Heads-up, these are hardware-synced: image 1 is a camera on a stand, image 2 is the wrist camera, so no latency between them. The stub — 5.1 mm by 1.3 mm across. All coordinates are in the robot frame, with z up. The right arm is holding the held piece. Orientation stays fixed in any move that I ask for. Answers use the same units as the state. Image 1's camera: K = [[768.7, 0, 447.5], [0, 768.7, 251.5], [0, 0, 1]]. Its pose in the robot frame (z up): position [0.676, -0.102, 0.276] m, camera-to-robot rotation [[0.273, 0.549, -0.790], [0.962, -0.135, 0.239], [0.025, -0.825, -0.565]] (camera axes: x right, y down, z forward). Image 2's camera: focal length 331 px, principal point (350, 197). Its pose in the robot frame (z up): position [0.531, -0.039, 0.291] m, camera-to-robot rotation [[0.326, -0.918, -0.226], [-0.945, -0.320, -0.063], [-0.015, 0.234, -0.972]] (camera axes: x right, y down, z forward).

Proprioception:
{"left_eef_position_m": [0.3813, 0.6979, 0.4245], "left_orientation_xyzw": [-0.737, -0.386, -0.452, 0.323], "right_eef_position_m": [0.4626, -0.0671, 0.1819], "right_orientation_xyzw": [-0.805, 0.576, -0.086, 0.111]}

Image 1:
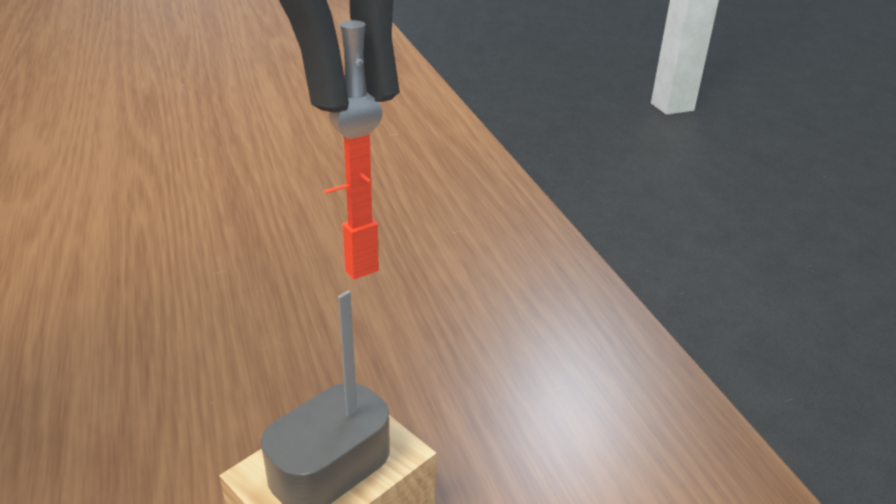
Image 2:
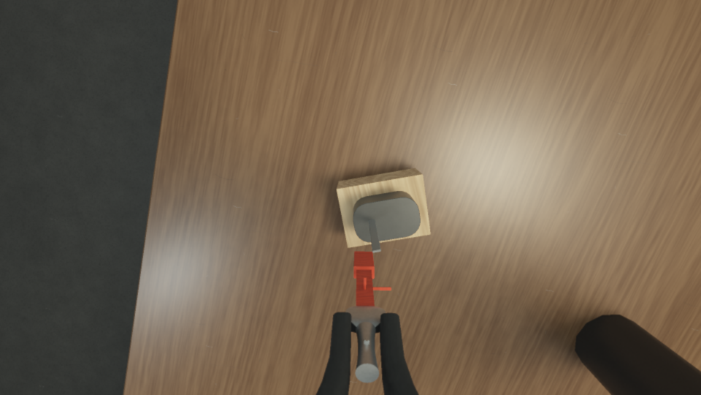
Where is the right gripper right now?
[0.4626, -0.0671, 0.1819]

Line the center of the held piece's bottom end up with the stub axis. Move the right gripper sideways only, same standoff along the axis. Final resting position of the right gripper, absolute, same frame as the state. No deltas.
[0.4657, -0.0741, 0.1819]

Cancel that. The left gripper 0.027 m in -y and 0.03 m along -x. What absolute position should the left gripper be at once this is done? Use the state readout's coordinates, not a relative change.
[0.3513, 0.6709, 0.4245]
